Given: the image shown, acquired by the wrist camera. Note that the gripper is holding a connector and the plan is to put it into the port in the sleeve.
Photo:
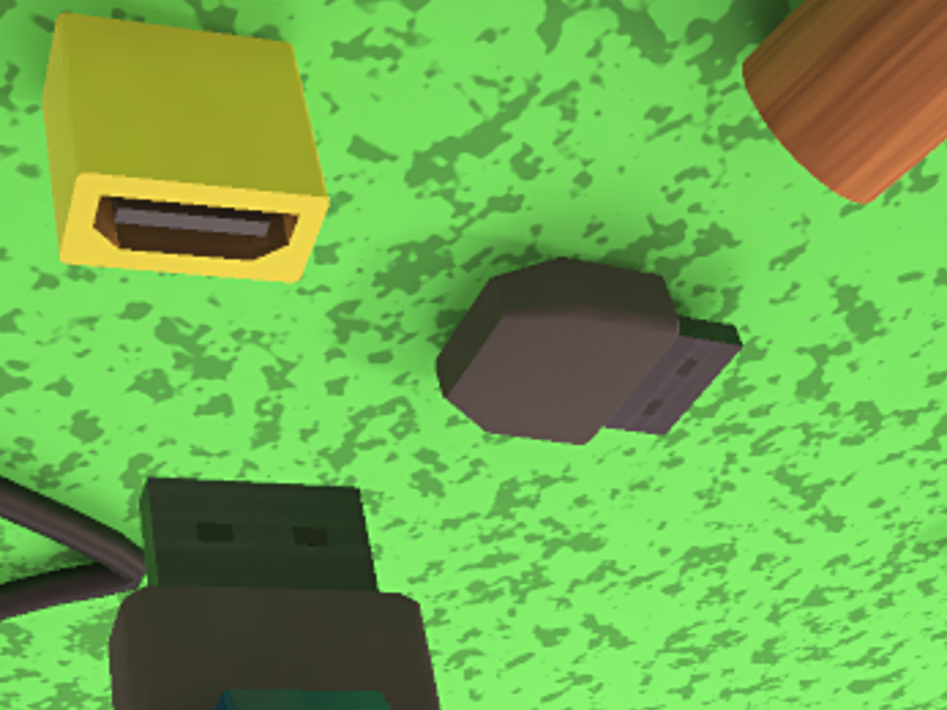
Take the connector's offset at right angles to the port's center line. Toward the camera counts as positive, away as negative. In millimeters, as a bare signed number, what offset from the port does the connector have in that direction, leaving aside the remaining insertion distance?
-0.9
